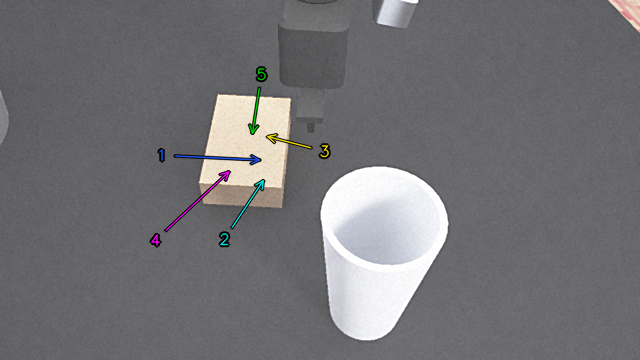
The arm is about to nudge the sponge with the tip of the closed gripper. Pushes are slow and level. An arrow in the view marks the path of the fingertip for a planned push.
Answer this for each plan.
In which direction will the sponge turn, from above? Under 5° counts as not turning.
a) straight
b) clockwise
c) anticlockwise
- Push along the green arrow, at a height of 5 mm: a
